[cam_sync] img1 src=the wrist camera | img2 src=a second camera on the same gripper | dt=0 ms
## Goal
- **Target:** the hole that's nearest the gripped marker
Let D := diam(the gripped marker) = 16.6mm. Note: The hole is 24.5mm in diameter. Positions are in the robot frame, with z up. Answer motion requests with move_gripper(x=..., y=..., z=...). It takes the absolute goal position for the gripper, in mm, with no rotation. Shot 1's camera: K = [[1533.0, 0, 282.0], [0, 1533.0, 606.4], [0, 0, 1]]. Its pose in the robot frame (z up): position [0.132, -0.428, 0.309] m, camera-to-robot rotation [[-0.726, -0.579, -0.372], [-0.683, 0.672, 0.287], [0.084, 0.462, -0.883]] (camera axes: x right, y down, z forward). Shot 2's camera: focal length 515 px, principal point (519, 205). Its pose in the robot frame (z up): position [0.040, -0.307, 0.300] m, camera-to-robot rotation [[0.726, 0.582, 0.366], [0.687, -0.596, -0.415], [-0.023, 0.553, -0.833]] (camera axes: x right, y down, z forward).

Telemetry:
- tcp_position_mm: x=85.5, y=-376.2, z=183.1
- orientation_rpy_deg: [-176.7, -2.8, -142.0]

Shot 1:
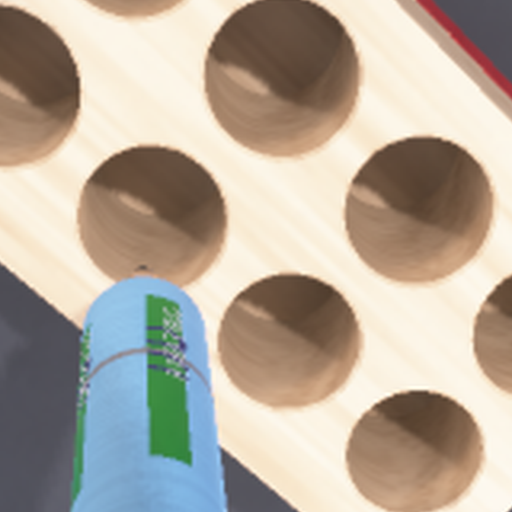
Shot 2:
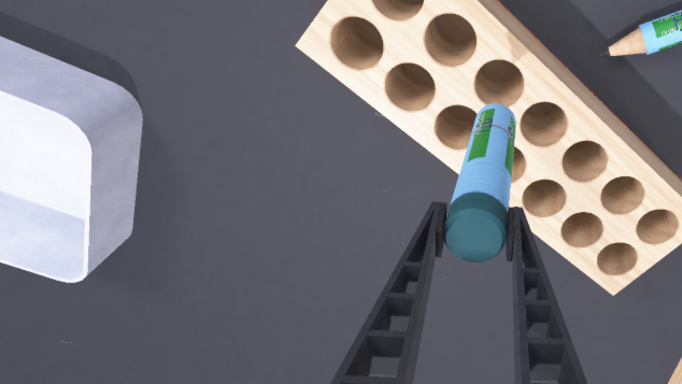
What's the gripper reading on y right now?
-376.2 mm

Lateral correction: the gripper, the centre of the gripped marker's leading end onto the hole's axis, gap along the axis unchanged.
move_gripper(x=85.1, y=-376.0, z=183.1)

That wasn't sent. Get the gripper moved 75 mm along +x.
move_gripper(x=160.5, y=-376.2, z=183.1)
